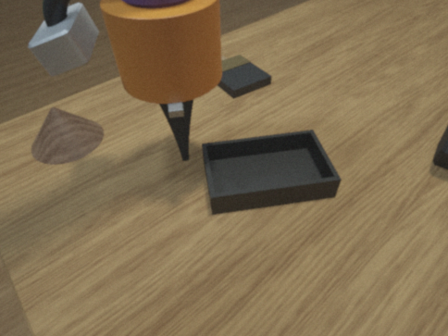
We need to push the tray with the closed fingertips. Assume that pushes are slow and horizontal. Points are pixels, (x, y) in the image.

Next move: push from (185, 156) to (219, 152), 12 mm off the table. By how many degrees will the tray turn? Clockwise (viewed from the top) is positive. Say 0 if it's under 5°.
7

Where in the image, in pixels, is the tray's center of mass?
(265, 172)

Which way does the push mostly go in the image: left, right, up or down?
right
